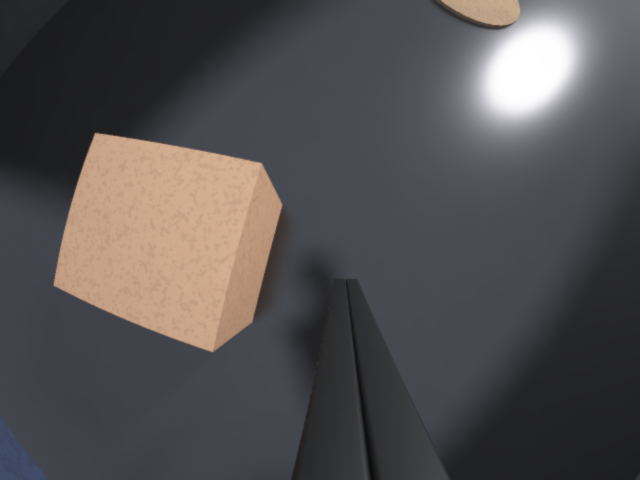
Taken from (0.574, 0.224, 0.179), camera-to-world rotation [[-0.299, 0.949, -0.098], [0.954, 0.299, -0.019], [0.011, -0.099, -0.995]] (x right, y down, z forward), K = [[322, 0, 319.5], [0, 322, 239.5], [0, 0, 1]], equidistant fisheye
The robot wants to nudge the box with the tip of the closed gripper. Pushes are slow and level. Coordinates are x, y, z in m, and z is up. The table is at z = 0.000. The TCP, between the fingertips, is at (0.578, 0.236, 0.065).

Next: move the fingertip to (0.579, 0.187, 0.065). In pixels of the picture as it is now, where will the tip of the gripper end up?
(214, 253)

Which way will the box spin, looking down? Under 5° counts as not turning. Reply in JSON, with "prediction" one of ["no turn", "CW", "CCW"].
{"prediction": "no turn"}
